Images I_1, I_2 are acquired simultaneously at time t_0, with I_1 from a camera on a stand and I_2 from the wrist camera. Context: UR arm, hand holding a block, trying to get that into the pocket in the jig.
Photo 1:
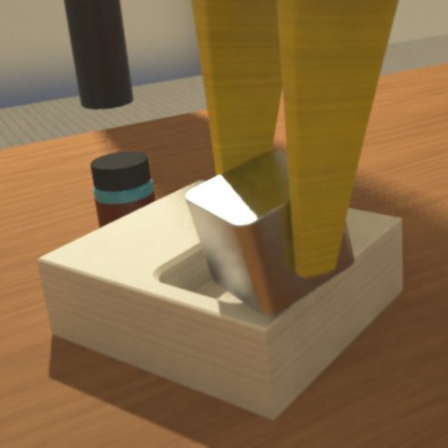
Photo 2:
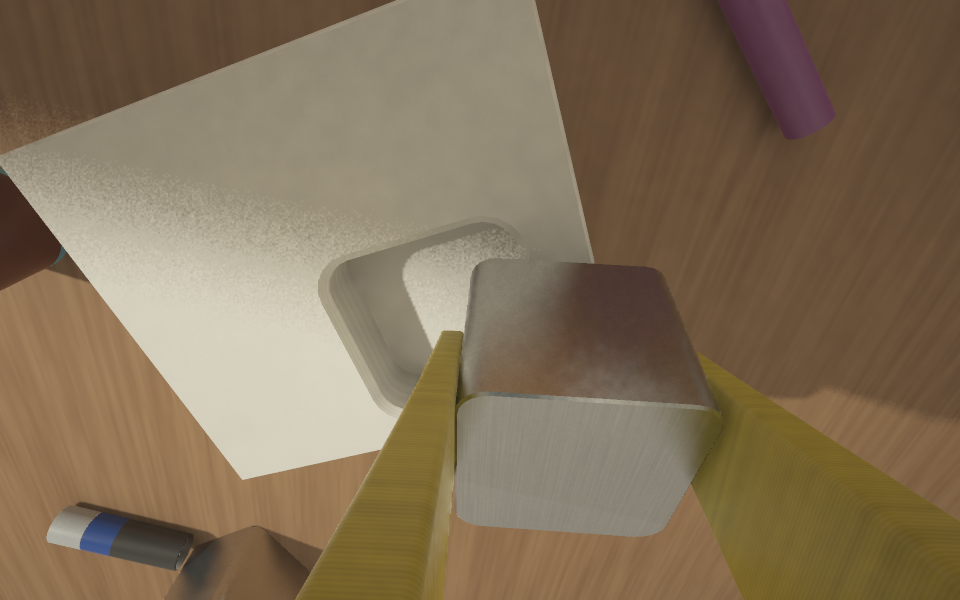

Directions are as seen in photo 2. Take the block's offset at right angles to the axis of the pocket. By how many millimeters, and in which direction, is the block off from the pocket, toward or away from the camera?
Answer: 2.5 mm toward the camera
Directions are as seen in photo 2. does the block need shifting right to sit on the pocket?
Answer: no
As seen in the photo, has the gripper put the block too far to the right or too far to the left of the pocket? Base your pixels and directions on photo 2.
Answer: It has put it too far to the right.
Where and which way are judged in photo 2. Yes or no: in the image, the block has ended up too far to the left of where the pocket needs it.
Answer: No
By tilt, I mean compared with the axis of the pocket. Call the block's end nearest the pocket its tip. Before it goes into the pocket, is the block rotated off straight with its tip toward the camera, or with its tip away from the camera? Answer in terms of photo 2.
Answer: It's rotated with its tip toward the camera.
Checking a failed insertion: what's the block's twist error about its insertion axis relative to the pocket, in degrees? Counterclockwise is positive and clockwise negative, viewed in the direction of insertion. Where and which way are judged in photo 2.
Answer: -20.1°
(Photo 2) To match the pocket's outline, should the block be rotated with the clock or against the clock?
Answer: against
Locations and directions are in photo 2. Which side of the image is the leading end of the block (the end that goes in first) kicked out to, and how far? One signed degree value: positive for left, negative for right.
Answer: -1.6°
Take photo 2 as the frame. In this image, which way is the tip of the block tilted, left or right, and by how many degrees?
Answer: Right, 1.6 degrees
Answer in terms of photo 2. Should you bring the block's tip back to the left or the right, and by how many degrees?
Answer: The left, 1.6°
